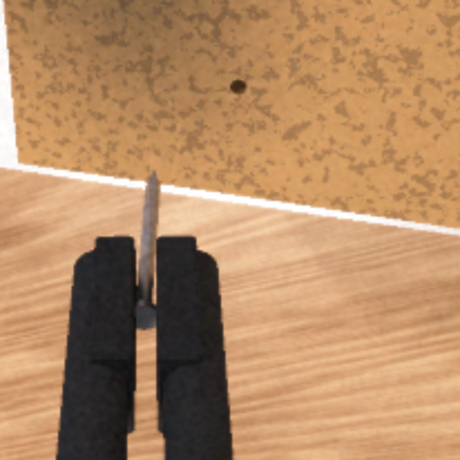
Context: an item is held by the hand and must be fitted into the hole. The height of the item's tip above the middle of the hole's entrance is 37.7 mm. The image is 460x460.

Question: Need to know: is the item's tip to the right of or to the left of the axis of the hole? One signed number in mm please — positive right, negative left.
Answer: -9.8
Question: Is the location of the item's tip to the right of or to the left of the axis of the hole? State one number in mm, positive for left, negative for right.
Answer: 9.8
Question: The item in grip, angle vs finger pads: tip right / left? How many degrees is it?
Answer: right, 3°
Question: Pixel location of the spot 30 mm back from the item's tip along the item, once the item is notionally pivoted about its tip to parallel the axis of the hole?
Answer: (109, 288)
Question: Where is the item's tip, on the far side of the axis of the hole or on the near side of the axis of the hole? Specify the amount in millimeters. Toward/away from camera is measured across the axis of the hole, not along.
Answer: near side, 2.1 mm
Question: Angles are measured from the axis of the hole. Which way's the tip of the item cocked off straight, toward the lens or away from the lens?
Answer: Toward
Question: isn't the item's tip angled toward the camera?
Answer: yes
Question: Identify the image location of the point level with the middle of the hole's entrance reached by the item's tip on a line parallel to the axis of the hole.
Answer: (194, 62)
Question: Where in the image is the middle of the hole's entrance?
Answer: (238, 87)
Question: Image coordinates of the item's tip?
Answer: (154, 170)
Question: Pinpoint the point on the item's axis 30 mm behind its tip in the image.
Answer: (143, 309)
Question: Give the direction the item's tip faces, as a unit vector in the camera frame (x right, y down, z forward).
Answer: [0.04, -0.74, 0.67]
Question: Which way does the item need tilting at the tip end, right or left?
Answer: Right
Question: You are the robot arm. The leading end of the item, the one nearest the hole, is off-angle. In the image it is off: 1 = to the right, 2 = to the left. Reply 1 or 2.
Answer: 2
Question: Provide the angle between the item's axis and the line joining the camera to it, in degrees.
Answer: 43°
